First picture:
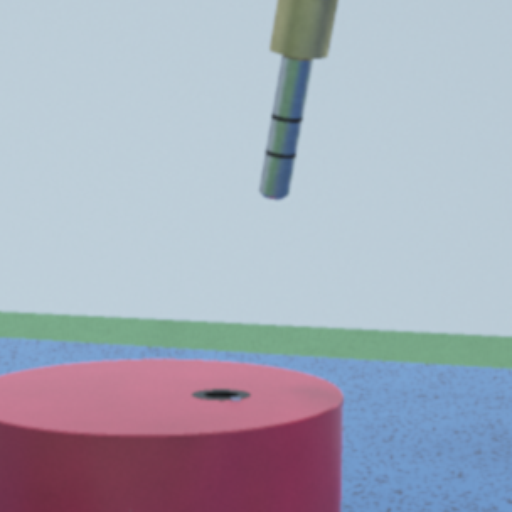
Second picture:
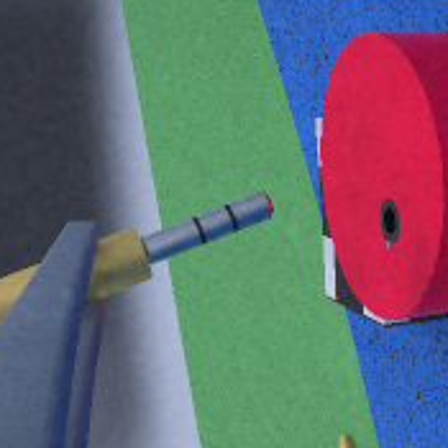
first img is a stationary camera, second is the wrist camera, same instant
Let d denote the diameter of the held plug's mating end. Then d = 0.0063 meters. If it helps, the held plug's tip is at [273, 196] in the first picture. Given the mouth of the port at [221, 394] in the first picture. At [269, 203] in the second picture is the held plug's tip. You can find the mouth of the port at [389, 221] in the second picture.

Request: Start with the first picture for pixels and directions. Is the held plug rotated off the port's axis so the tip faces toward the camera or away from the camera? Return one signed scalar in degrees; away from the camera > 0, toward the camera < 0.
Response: +12
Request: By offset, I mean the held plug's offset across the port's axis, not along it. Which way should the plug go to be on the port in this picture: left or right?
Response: left
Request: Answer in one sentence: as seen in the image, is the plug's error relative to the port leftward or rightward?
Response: Its error is rightward.
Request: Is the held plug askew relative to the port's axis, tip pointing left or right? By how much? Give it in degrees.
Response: 9 degrees left
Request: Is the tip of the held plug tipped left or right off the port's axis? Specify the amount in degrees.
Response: 9 degrees left
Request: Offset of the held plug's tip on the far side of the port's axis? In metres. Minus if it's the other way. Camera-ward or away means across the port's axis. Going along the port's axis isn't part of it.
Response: +0.0193
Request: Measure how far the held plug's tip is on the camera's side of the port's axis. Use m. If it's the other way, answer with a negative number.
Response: -0.0193
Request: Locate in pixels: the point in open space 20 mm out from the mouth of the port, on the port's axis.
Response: [221, 297]
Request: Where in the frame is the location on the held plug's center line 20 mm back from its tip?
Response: [289, 102]
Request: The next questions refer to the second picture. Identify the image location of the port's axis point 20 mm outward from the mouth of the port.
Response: [319, 228]
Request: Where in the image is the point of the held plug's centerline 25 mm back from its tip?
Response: [164, 244]
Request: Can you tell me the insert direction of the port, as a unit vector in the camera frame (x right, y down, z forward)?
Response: [0.98, -0.11, 0.16]
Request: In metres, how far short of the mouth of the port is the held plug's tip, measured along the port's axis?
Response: 0.0387 m
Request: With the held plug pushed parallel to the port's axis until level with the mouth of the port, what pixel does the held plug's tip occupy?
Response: [424, 190]
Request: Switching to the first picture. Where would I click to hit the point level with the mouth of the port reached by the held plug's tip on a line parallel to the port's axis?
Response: [271, 377]
